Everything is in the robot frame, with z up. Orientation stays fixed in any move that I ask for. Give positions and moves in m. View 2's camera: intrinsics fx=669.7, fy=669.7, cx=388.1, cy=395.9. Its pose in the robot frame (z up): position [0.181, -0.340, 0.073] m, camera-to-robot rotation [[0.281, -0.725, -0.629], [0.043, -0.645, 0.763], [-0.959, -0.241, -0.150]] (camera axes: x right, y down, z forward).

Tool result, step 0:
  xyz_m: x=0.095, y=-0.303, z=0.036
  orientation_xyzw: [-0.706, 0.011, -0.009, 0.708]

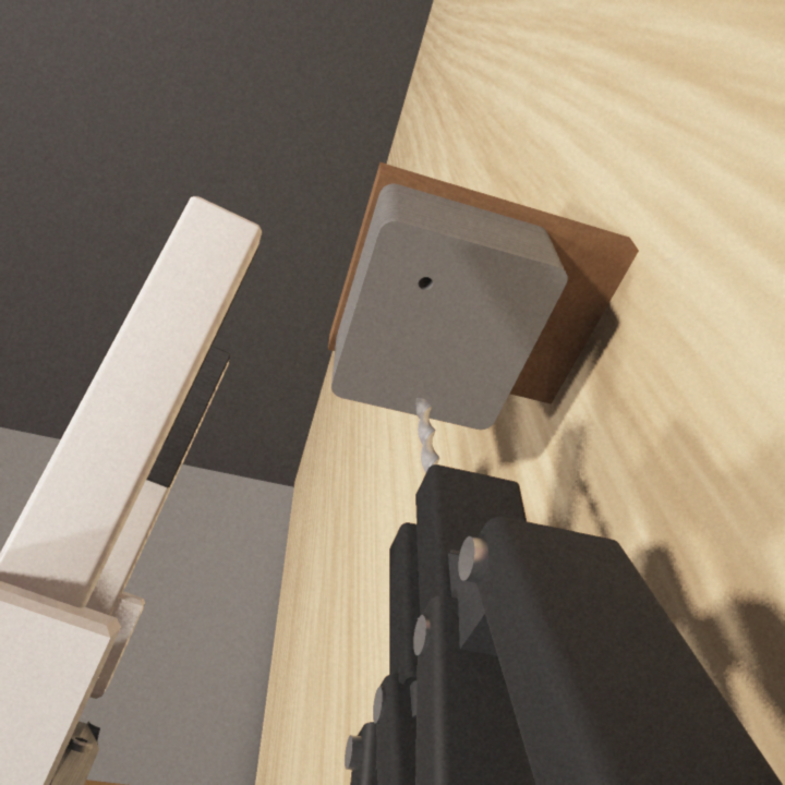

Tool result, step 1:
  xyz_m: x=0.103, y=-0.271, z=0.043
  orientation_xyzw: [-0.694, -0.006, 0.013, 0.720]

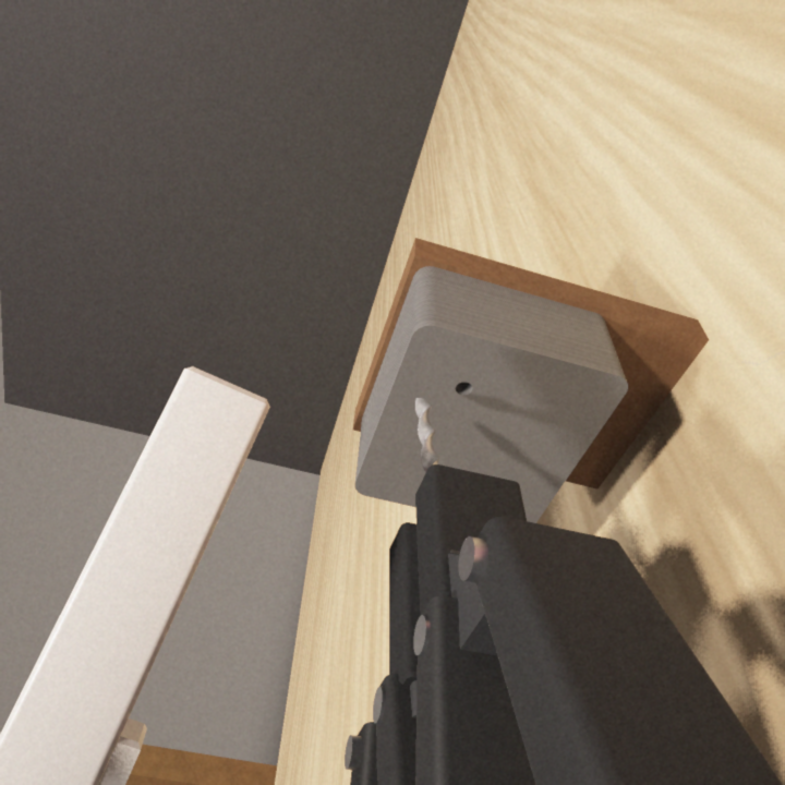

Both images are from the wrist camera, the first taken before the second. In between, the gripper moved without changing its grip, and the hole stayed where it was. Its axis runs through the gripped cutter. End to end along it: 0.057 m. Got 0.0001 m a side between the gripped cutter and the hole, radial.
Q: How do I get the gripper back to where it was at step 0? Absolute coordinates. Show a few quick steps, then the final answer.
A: Now at x=0.103, y=-0.271, z=0.043
Move by x=-0.008, y=-0.032, z=-0.007
x: 0.103 - 0.008 = 0.095
y: -0.271 - 0.032 = -0.303
z: 0.043 - 0.007 = 0.036
=> x=0.095, y=-0.303, z=0.036
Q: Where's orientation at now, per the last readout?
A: [-0.694, -0.006, 0.013, 0.720]
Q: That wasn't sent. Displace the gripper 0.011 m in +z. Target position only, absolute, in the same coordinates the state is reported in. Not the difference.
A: x=0.103, y=-0.271, z=0.054
